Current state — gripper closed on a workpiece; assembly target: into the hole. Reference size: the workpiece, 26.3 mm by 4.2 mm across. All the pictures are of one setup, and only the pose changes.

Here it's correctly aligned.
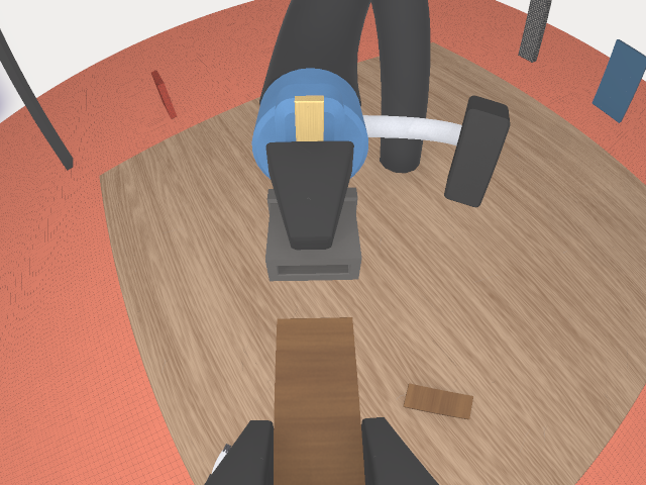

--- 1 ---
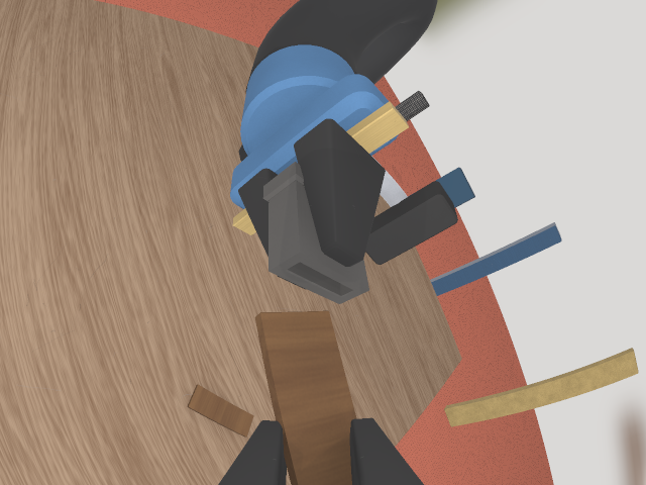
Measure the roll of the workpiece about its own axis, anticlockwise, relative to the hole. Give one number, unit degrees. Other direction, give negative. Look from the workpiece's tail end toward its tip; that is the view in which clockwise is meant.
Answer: 16.2
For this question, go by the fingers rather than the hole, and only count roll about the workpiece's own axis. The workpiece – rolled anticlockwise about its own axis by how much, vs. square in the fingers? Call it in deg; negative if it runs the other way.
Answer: -33.3
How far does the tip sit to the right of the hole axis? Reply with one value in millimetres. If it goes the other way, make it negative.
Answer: -10.4
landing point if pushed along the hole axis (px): [292, 287]

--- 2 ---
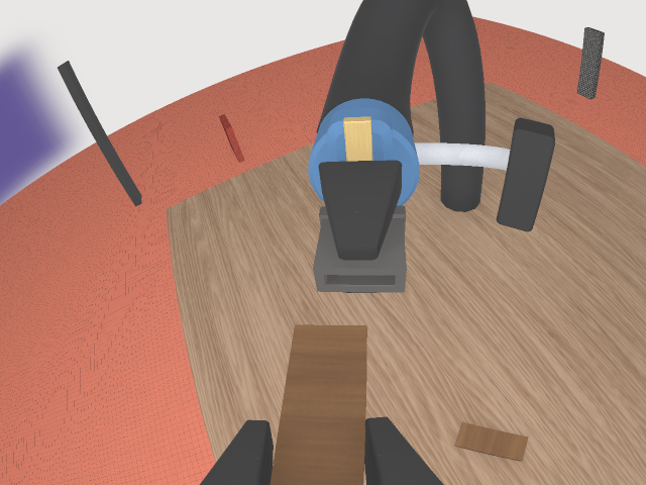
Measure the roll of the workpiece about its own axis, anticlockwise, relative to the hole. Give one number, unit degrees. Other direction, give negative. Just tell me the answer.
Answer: -0.5
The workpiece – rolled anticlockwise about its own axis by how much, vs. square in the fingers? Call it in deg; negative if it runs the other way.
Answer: 6.1
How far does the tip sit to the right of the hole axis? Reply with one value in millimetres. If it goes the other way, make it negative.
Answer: -9.3
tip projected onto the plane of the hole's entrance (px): [336, 284]

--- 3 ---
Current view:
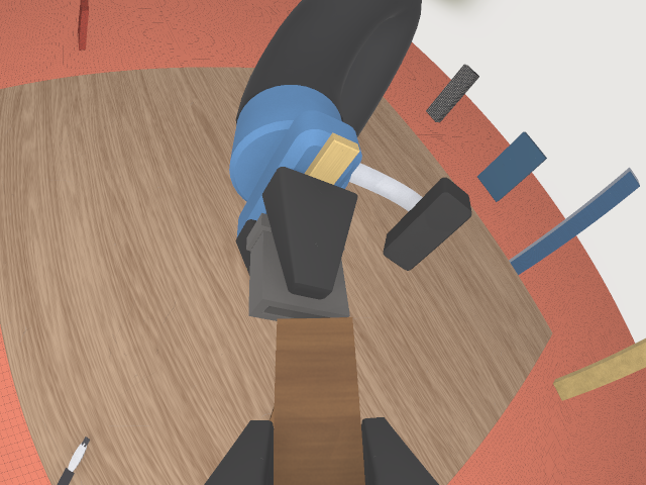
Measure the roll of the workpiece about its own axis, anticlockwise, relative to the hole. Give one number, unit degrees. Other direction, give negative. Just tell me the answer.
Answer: 29.5
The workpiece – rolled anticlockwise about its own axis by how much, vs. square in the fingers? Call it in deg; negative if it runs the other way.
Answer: 0.0
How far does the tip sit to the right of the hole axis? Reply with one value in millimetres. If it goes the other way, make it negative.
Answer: 5.2
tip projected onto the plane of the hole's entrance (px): [313, 306]

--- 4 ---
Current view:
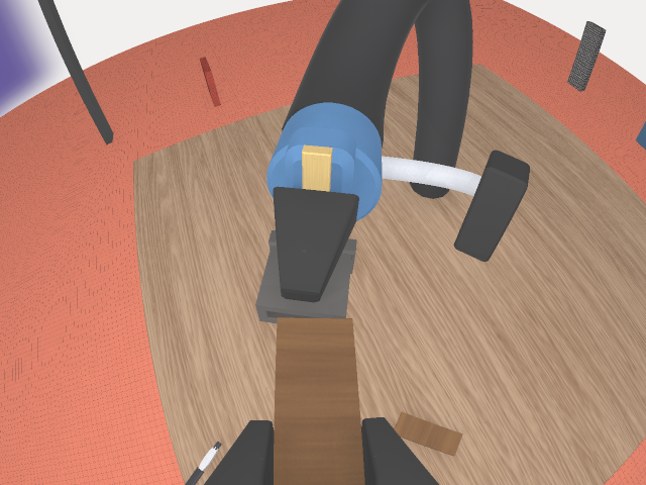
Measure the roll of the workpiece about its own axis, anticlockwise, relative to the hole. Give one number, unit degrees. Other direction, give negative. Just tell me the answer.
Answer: -3.0
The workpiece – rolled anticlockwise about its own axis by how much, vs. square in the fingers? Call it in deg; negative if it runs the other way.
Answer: -4.1
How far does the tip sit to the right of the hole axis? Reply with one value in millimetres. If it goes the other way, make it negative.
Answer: 5.3
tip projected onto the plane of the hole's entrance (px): [318, 299]

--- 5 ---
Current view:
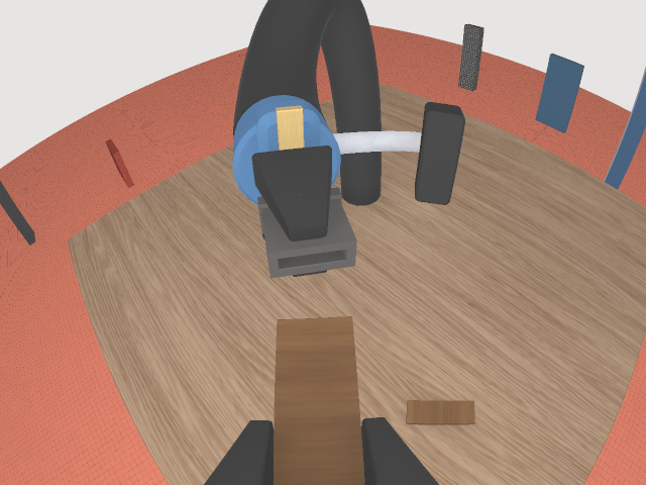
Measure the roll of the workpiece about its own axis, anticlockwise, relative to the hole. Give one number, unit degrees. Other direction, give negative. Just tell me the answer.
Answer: 3.0
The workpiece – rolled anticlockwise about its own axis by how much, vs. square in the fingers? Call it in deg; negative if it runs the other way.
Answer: 3.0
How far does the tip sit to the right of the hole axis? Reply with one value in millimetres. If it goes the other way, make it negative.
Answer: -4.8
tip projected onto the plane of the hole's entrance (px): [302, 265]
